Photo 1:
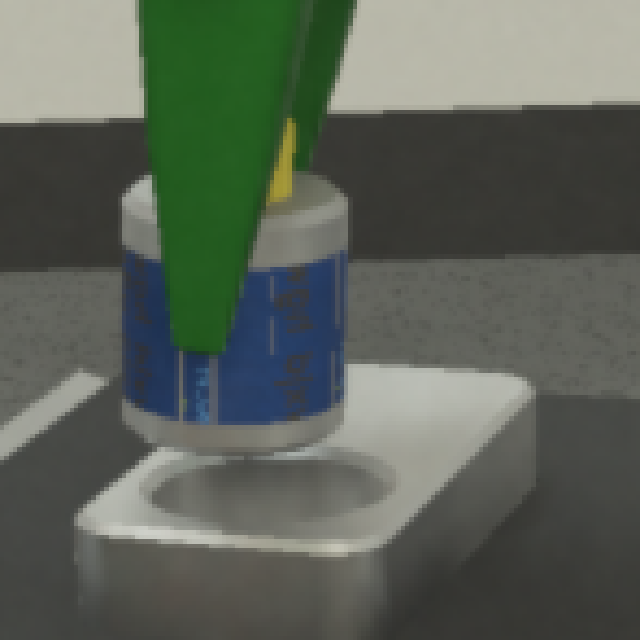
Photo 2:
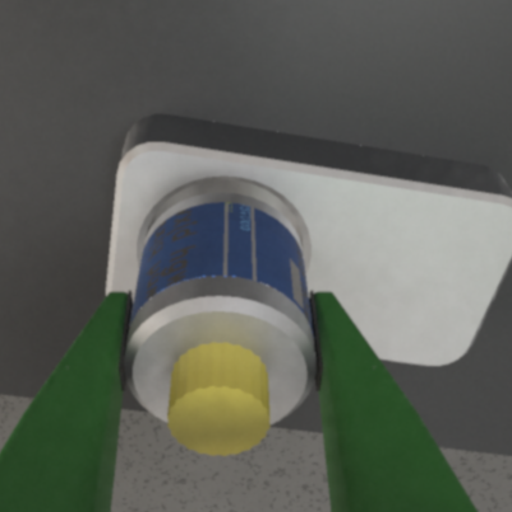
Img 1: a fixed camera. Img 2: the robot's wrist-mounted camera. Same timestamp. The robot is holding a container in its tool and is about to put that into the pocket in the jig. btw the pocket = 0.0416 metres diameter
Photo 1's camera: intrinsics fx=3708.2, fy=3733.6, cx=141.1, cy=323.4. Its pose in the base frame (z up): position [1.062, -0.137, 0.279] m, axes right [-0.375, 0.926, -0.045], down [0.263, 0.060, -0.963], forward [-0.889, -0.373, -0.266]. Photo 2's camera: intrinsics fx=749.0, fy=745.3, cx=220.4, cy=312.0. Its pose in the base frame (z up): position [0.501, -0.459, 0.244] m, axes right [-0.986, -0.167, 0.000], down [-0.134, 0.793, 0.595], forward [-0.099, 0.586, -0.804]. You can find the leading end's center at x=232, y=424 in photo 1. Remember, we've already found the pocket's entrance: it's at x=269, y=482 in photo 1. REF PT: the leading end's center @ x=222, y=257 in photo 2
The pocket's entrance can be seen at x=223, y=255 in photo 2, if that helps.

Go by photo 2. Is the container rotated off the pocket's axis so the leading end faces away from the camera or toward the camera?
toward
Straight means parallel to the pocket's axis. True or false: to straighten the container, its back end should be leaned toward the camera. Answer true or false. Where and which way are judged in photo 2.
true
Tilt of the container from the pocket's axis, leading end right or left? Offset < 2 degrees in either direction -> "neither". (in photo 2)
neither
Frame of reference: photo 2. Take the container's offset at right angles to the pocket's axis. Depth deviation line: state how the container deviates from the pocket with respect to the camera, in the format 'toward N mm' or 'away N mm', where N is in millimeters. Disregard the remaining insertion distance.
toward 6.0 mm
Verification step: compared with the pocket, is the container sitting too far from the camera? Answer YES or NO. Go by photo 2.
NO
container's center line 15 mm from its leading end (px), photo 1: x=233, y=342
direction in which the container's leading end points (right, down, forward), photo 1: [0.00, 0.96, 0.29]
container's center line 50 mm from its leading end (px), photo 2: x=219, y=407
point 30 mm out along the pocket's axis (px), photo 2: x=224, y=325
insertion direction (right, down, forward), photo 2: [0.00, -0.59, 0.80]
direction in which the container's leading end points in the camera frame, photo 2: [0.02, -0.64, 0.77]
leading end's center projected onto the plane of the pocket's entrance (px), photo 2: x=222, y=235
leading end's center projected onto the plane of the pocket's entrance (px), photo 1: x=235, y=482
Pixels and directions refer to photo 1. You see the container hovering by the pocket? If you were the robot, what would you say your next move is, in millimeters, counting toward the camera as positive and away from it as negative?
+0.8 mm
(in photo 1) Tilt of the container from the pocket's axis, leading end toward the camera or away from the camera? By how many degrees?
away, 1 degree
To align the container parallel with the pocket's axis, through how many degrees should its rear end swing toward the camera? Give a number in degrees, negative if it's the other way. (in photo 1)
-1
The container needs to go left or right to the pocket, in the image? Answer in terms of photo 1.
Right
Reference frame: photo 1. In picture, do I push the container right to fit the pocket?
Yes
